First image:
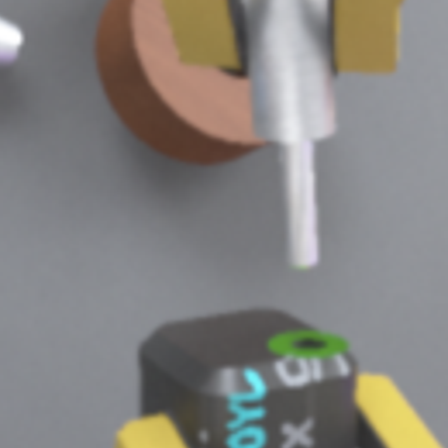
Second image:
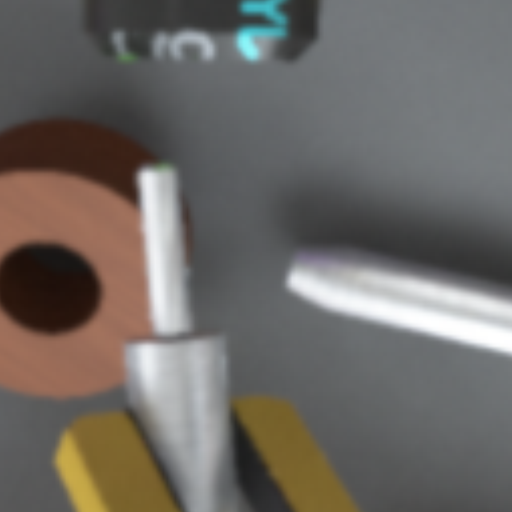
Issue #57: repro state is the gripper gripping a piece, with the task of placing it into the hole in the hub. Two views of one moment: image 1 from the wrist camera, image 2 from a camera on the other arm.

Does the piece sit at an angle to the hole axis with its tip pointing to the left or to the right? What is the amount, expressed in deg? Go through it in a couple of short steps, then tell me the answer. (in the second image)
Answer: Tip at [157, 165]
30 mm back along its center line: [183, 450]
If it were straight, that would be at [152, 447]
The difference has a component of 31.4 px to the right
At about 9.62 px/mm, that's 31.4 / 9.62 = 3.3 mm
Its back end leans asin(3.3 / 30) = 6° that way, so its tip points to the left
Answer: 6° left
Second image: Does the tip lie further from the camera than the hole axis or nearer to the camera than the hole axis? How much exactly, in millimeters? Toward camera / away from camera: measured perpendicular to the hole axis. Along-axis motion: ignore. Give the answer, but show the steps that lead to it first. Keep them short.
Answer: The second image: tip at [157, 165], hole at [146, 57]
The first image: tip at [302, 264], hole at [308, 344]
Let g be the gap along the axis, d the offset away from the second image's camera, and s the offset to the right in the second image
s ≈ 1.4 mm
In the second image it looks 11.2 mm out along the axis: 1.0 g = 11.2
In the first image it looks -1.1 mm across the axis (right is positive): -0.41 d - 0.91 s = -1.1
Solving: g = 11.2 mm, d = -0.4 mm
Answer: 0.4 mm nearer
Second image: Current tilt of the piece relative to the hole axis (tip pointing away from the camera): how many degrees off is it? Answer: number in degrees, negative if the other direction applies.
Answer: 4
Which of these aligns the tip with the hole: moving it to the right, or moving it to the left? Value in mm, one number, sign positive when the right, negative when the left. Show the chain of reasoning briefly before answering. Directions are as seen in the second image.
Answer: Tip at [157, 165], hole at [146, 57]
Gap along the axis ≈ 11.2 mm
Pushed straight in, it lands at [159, 57]
Its miss has a component of 13.5 px to the right
Scale that way ≈ 9.77 px/mm
Offset = 13.5 / 9.77 = 1.4 mm
Answer: -1.4
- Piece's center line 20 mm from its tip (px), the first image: [293, 115]
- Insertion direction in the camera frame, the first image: [-0.04, 0.97, 0.22]
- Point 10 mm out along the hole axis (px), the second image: [144, 153]
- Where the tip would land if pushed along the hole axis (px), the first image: [300, 347]
